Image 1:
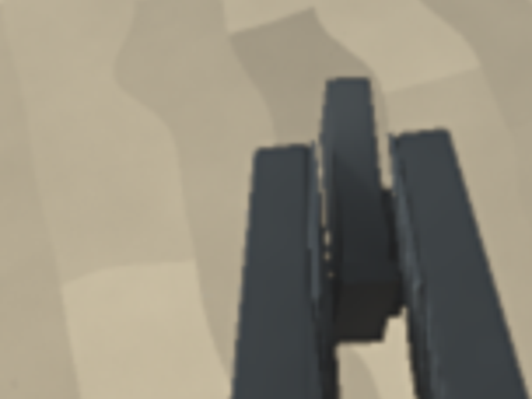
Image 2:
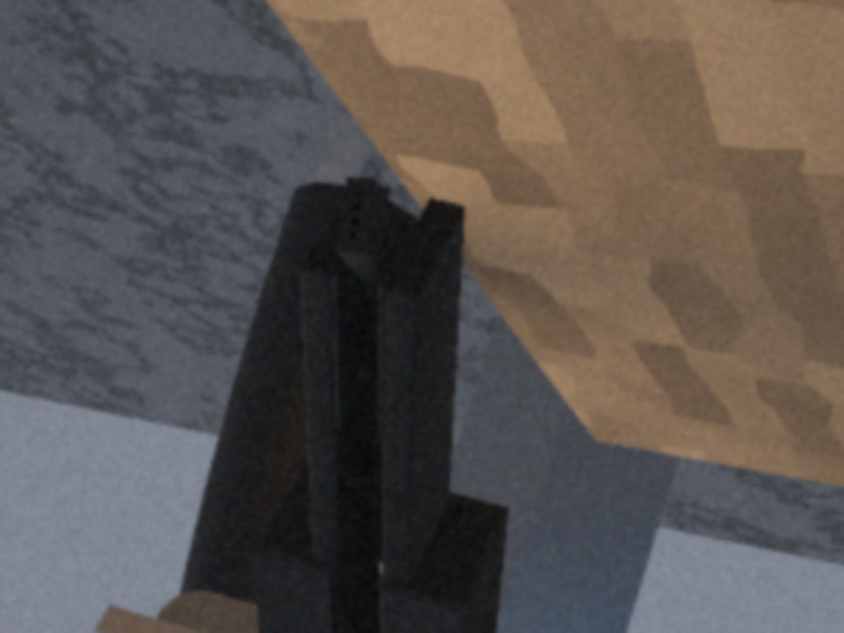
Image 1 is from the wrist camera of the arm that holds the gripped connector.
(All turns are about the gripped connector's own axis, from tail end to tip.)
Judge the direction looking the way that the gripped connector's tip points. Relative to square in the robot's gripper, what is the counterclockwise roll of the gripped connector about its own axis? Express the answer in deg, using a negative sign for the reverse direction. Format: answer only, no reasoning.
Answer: -8.1
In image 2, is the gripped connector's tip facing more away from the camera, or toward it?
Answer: Toward
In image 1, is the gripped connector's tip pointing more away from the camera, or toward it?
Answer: Away
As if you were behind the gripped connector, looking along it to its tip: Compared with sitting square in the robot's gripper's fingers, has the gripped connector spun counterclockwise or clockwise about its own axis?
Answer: Clockwise
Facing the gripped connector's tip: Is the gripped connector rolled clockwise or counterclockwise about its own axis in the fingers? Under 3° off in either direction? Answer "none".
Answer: Counterclockwise
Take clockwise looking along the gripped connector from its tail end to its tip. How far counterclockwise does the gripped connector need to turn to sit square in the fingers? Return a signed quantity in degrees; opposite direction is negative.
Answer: 8.1
